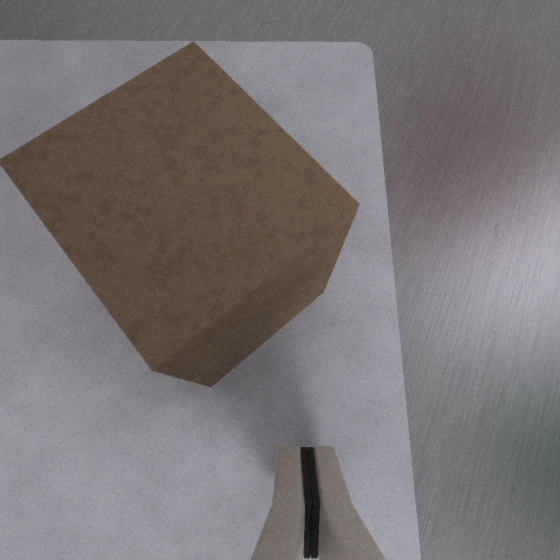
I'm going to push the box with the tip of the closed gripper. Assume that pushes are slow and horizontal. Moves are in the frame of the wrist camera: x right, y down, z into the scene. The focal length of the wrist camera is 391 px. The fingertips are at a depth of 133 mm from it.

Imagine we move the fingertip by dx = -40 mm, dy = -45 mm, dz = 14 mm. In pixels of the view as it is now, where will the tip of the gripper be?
(197, 334)

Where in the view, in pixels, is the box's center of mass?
(203, 244)

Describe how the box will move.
It slides, and turns clockwise by about 25° (seen from above).
